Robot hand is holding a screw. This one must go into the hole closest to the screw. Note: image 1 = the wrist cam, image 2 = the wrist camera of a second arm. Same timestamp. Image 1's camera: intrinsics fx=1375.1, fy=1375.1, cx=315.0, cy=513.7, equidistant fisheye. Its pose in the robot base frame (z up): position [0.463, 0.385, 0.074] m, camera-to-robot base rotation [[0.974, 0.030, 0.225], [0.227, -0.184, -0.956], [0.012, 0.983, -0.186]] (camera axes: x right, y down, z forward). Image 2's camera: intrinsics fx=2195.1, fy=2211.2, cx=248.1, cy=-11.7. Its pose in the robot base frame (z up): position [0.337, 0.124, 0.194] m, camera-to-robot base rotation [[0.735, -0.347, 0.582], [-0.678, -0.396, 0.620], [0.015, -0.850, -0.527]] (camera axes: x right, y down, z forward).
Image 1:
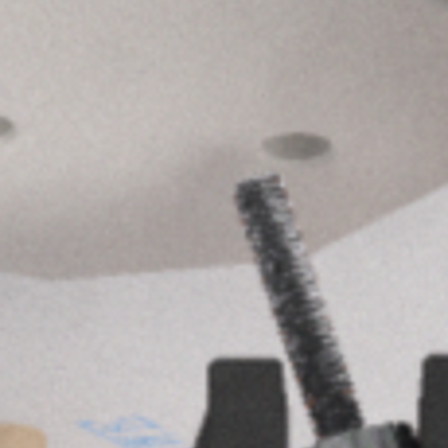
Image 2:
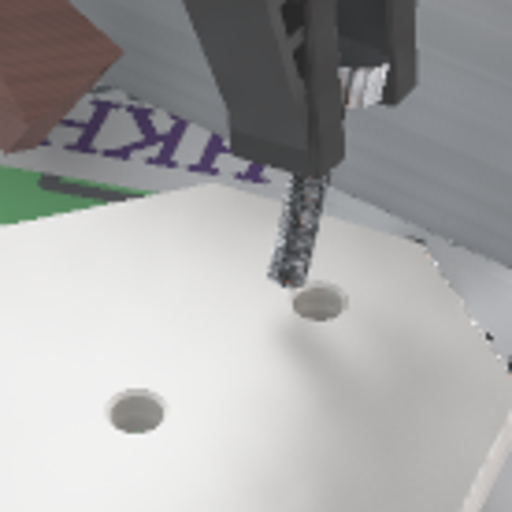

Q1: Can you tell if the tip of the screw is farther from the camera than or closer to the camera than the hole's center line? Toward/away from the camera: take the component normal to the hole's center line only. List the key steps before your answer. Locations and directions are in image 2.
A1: Image 2: leading end at x=286, y=280, hole at x=318, y=300
Image 1: leading end at x=255, y=184, hole at x=297, y=151
Let g be the gap along the axis, d the offset away from image 2's camera, and s the offset to the right in image 2
s ≈ -4.1 mm
In image 2 it looks 2.3 mm out along the axis: 0.77 g + 0.64 d + 0.01 s = 2.3
In image 1 it looks 2.9 mm out along the axis: 0.9 g - 0.23 d + 0.37 s = 2.9
Solving: g = 4.5 mm, d = -1.7 mm
Final answer: Closer

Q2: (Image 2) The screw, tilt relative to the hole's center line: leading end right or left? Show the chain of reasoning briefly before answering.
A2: Leading end at x=286, y=280
30 mm back along its center line: x=338, y=52
If it were straight, that would be at x=292, y=75
The difference has a component of 45.9 px right
At about 8.57 px/mm, that's 45.9 / 8.57 = 5.4 mm
Its back end leans asin(5.4 / 30) = 10° that way, so its leading end points left
Final answer: Left

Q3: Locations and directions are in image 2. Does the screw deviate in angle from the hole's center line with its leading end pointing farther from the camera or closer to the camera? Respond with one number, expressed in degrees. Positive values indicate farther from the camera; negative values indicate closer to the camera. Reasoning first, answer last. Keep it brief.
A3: If it were straight, the screw would be seen about 51° from end-on
It's seen about 65° from end-on
Its back end leans 65 - 51 = 14° farther from the camera, so its leading end points closer to the camera
Final answer: -14
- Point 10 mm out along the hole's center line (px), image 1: x=297, y=250
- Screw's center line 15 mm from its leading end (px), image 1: x=307, y=334
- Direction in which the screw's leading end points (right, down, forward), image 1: [-0.31, -0.94, 0.15]
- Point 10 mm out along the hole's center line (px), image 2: x=321, y=236
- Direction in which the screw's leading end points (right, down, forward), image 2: [-0.20, 0.93, 0.30]
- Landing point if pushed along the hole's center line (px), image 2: x=285, y=309
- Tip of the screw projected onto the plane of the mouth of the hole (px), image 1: x=255, y=139
